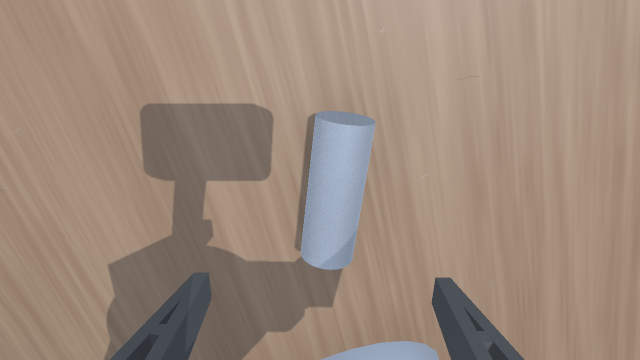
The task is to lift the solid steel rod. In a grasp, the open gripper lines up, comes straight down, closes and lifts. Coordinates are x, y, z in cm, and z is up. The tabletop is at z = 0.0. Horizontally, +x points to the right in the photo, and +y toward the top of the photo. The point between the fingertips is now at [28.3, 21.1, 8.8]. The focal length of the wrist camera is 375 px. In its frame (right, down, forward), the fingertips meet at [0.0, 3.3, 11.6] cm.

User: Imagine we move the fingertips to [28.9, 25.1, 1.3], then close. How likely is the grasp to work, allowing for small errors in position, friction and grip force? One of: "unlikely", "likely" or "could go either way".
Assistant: could go either way

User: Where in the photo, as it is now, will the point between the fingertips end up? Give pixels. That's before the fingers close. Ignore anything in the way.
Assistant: [337, 110]

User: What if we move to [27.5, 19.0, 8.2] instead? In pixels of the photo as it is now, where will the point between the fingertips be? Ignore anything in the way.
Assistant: [298, 326]

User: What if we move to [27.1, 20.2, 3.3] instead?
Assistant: [296, 225]

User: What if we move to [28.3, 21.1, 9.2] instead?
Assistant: [321, 296]
